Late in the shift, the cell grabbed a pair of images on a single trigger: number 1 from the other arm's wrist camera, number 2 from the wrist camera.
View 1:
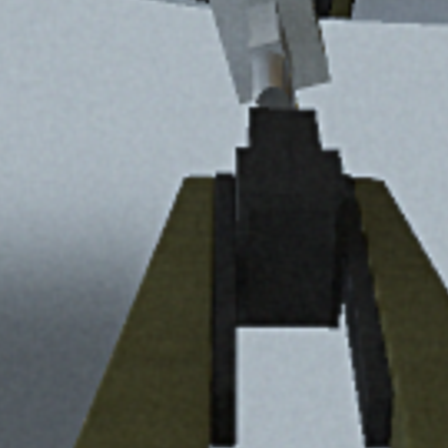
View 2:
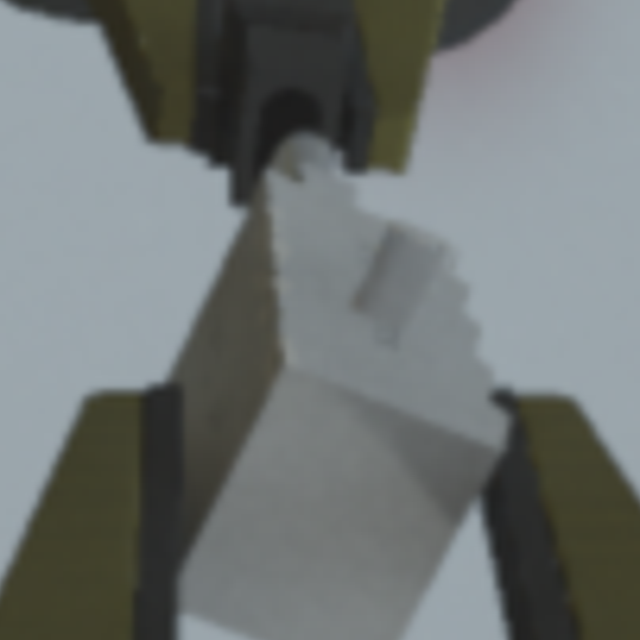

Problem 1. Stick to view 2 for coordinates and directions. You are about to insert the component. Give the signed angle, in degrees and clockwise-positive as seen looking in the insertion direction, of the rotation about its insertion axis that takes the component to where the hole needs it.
-16.3°
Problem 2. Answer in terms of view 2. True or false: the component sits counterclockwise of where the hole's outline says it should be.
False.
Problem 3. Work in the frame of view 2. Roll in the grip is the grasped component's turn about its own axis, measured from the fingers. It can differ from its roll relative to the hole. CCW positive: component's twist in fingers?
-23.5°
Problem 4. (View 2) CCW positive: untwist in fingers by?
+23.5°
